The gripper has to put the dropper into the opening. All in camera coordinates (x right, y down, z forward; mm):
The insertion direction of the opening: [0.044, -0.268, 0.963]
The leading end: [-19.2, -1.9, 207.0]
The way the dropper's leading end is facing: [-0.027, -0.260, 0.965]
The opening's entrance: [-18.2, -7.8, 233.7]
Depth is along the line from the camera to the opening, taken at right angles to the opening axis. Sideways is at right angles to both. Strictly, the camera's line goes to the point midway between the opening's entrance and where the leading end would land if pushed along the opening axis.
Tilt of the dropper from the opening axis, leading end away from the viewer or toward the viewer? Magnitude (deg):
2 degrees away

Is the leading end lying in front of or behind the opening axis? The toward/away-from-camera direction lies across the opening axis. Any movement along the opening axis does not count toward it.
in front

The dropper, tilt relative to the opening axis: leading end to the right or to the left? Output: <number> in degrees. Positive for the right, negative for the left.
-3
